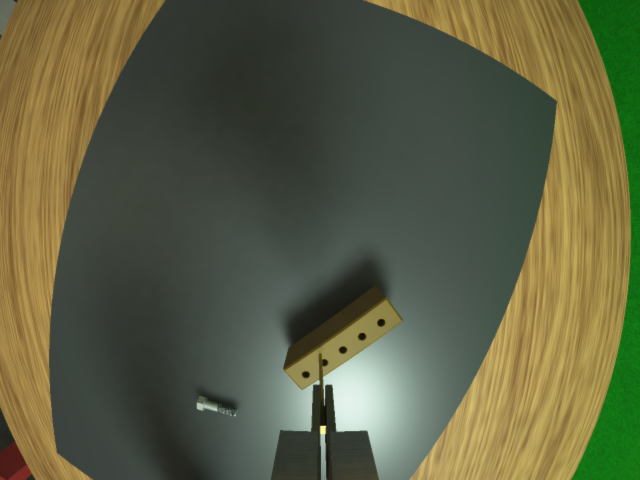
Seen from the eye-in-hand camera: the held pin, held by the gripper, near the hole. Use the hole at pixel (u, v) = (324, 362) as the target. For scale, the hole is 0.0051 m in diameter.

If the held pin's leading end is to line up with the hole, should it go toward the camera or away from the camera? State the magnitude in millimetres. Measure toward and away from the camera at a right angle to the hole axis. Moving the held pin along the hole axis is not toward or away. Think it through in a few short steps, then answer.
Tip at [320, 352], hole at [324, 362]
Gap along the axis ≈ 1.2 mm
Pushed straight in, it lands at [320, 352]
Its miss has a component of 10.7 px toward the camera
Scale that way ≈ 1.35 px/mm
Offset = 10.7 / 1.35 = 7.9 mm
So: away, 7.9 mm

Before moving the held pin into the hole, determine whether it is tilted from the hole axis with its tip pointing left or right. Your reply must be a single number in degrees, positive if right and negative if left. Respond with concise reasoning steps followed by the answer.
Tip at [320, 352]
50 mm back along its center line: [321, 394]
If it were straight, that would be at [320, 391]
The difference has a component of 1.3 px right
At about 2.02 px/mm, that's 1.3 / 2.02 = 0.6 mm
Its tail end leans asin(0.6 / 50) = 1° that way, so its tip points left
So: -1

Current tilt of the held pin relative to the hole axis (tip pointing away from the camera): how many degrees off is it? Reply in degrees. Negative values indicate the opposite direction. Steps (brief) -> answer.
Tip at [320, 352]
50 mm back along its center line: [321, 394]
If it were straight, that would be at [320, 391]
The difference has a component of 3.1 px away from the camera
At about 1.66 px/mm, that's 3.1 / 1.66 = 1.9 mm
Its tail end leans asin(1.9 / 50) = 2° that way, so its tip points toward the camera
So: -2

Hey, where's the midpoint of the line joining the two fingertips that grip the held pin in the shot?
[322, 401]

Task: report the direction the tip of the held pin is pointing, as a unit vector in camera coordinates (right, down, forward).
[-0.02, -0.07, 1.00]

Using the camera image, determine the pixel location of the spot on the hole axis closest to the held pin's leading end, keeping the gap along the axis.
[324, 363]

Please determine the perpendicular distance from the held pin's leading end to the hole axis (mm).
8.3 mm
